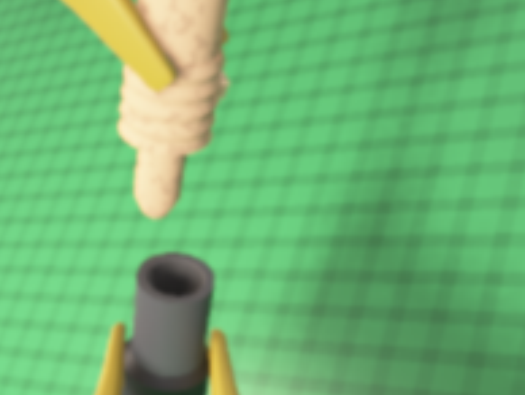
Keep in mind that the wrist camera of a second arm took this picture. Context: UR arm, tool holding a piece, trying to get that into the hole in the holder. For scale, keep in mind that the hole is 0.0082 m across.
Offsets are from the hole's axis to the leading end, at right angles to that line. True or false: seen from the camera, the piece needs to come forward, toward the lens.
True

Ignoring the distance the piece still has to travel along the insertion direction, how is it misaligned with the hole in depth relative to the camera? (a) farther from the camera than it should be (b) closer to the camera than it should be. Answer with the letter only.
a

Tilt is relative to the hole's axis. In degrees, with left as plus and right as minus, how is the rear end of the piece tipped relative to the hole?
-2.4°

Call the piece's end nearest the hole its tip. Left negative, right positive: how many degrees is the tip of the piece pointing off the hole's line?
-2.4°

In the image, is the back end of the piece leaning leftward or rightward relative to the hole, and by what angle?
Rightward, 2.4°

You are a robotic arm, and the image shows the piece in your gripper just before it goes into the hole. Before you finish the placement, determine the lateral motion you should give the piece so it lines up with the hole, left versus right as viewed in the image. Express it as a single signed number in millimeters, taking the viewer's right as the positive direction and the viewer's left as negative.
+4.0 mm
